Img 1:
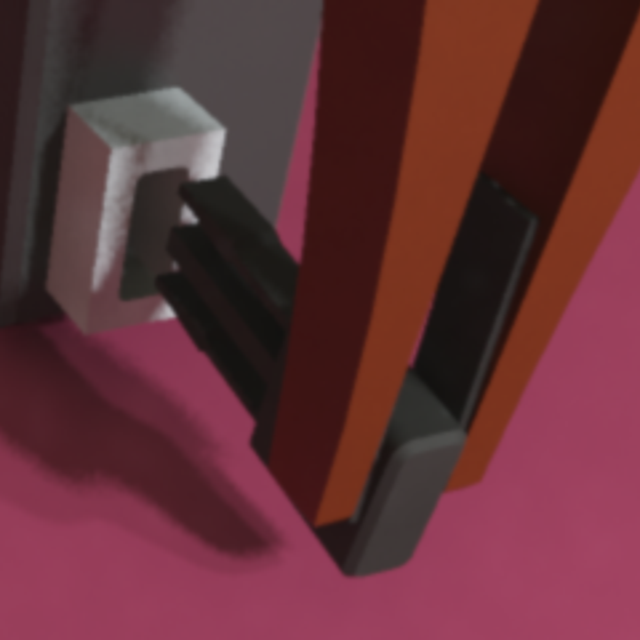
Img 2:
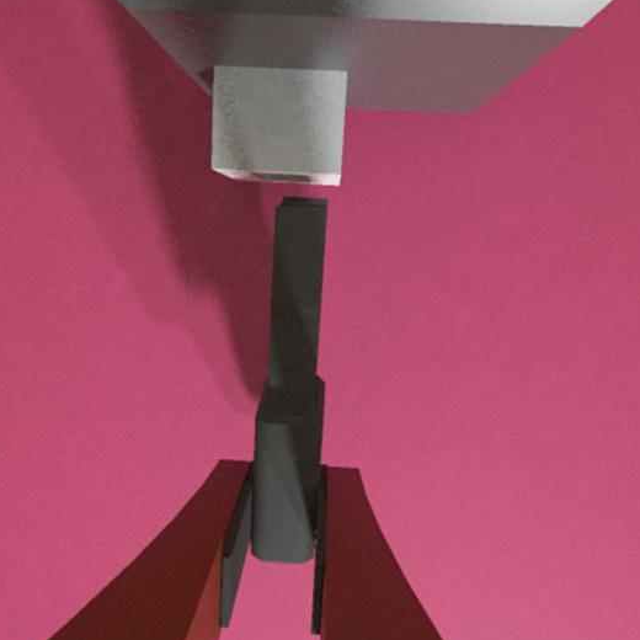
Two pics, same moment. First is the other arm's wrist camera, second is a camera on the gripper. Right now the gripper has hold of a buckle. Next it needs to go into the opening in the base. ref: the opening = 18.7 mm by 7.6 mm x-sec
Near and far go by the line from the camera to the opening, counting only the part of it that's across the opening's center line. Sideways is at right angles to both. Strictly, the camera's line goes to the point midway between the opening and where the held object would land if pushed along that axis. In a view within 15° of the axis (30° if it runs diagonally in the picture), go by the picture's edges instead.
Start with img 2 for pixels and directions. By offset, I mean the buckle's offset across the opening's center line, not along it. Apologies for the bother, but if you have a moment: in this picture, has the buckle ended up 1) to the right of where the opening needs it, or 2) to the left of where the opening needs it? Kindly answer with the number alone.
1
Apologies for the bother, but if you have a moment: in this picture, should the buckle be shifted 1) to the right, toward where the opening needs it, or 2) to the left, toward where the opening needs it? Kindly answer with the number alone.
2
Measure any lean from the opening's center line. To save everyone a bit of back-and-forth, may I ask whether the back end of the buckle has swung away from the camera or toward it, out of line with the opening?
Away
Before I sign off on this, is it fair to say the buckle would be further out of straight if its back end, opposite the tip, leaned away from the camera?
Yes
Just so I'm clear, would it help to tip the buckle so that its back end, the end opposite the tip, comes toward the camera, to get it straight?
Yes
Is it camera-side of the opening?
Yes.
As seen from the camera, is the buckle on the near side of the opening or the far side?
near
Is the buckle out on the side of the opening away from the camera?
No
